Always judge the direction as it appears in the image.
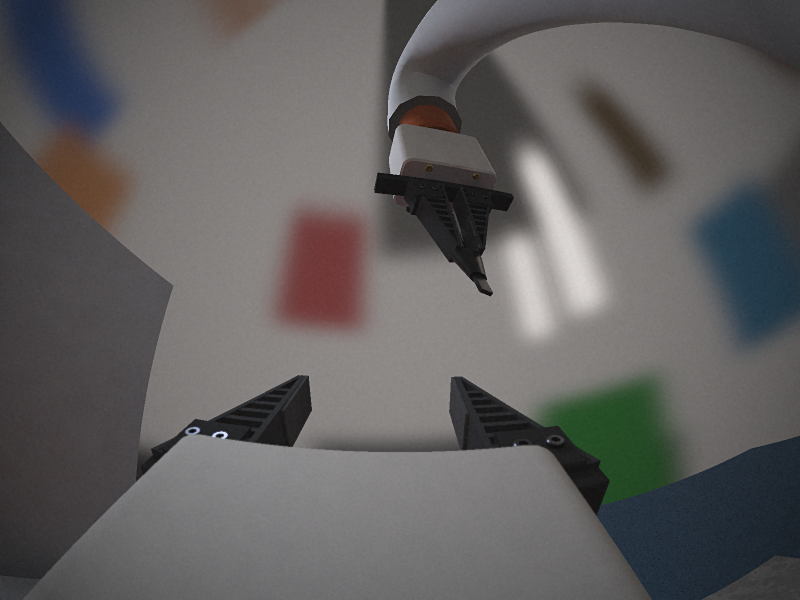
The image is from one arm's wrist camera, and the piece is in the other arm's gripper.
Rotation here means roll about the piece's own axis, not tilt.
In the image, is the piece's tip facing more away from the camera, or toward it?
Toward
